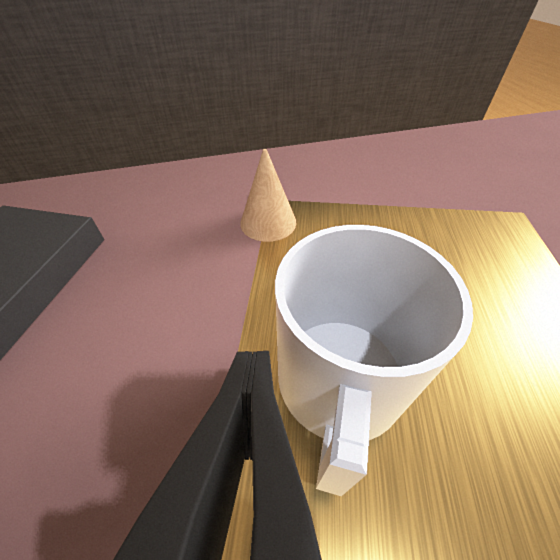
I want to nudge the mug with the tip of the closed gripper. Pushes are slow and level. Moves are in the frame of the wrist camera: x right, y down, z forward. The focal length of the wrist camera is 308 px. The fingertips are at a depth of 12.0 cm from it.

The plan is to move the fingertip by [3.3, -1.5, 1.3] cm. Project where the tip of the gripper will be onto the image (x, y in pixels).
[331, 334]

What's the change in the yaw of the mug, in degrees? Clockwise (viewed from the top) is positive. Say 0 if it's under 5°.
0

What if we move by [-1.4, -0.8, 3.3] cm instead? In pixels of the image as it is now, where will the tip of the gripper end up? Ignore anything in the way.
[232, 341]

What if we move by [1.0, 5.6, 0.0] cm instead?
[278, 522]

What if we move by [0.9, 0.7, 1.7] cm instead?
[277, 381]

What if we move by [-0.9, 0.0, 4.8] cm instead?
[245, 350]

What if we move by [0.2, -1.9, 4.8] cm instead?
[265, 316]

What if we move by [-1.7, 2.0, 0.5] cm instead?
[213, 423]

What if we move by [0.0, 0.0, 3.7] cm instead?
[260, 355]

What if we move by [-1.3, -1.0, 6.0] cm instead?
[240, 329]
